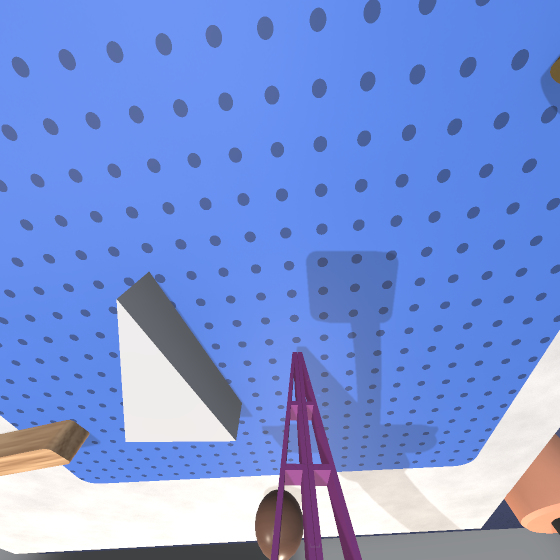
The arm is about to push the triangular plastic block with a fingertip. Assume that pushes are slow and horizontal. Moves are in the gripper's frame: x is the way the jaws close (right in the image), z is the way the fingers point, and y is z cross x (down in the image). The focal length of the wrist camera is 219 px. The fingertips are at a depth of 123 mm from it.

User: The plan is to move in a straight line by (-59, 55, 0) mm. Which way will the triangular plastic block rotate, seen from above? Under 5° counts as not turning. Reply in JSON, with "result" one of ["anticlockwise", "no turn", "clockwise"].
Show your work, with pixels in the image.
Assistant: The push goes from (296, 358) to (206, 415).
In the image, it goes mostly left.
The center of mass is at (174, 387).
The push's line passes below the center of mass.
Pushing left, below the center of mass, turns it clockwise.
Answer: {"result": "clockwise"}

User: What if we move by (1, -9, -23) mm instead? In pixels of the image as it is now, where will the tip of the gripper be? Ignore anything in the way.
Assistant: (302, 385)

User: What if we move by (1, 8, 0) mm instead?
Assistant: (297, 368)
